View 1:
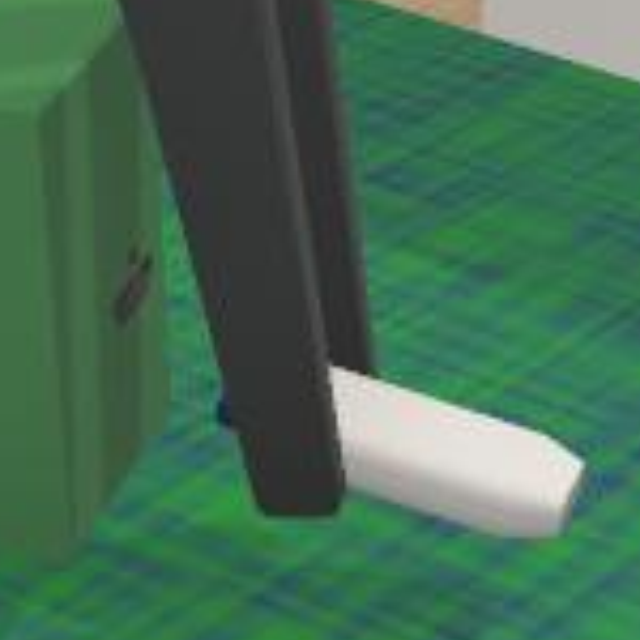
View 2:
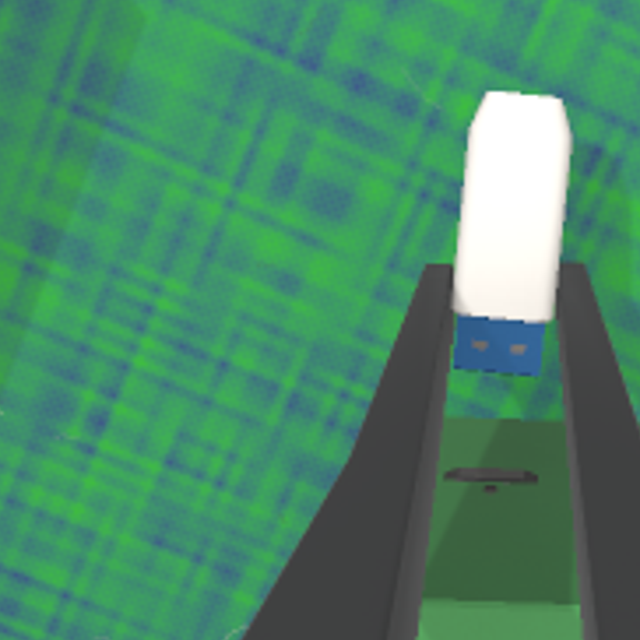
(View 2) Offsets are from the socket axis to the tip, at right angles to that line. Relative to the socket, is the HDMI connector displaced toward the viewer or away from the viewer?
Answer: Away from the viewer

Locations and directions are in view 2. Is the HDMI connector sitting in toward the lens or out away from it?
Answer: out

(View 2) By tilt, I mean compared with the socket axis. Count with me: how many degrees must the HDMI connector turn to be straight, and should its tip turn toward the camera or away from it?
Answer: 10 degrees, away from the camera.

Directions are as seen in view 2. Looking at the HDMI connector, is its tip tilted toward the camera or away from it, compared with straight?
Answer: toward

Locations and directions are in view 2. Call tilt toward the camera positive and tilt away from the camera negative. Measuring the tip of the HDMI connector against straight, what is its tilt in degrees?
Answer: +10°

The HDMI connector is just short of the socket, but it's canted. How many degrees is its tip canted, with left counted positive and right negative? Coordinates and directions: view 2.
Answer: +4°
